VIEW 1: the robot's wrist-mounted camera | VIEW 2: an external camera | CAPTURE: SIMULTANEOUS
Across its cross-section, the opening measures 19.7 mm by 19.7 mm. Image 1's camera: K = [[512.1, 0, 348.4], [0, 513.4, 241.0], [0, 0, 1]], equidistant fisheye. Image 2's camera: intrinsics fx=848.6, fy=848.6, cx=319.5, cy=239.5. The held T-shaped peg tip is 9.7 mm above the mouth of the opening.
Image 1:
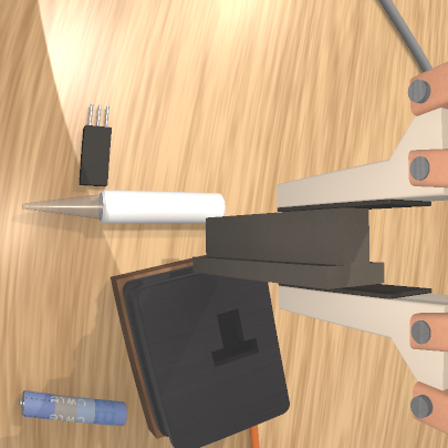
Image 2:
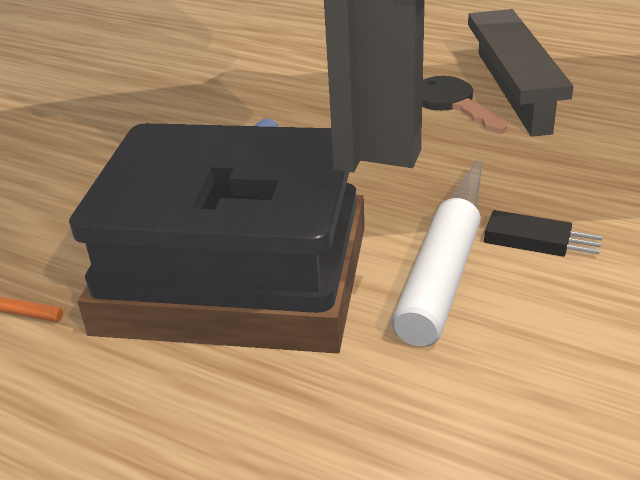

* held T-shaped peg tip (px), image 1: x=216, y=244
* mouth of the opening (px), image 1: x=232, y=336
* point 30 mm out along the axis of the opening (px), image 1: x=270, y=352
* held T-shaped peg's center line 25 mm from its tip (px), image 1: x=252, y=245
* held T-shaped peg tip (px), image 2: x=380, y=153
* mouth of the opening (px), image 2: x=237, y=188
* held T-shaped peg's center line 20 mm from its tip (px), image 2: x=379, y=83
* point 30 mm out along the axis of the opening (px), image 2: x=223, y=83
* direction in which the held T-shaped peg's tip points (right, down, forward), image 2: [0.06, 0.76, 0.65]
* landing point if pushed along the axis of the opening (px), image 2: x=381, y=186
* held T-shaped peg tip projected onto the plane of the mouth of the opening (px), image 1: x=205, y=243
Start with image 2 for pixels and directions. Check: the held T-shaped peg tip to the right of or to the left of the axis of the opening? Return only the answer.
right
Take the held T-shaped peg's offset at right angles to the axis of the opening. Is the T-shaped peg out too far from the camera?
No
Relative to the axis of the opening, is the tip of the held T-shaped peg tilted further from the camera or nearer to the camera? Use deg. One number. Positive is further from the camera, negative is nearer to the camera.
4
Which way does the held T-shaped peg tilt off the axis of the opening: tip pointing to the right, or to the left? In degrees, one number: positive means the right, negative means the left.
0
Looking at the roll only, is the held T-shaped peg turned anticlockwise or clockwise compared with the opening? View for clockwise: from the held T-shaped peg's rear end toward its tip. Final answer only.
clockwise
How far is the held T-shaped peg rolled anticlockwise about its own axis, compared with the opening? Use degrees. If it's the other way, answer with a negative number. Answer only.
-10
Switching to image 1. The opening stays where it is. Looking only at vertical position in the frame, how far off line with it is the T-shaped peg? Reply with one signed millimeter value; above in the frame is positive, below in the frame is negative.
+30.9 mm
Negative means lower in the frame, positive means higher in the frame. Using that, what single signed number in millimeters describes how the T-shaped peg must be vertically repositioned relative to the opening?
-30.9 mm
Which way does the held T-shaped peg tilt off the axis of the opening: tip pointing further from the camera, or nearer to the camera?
nearer
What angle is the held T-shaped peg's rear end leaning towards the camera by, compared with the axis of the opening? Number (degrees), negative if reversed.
-3
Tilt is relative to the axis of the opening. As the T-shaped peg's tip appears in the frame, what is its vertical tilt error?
Tip tilted down
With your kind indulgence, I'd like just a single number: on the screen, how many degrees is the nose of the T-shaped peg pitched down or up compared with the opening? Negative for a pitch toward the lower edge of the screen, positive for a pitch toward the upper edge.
-2°
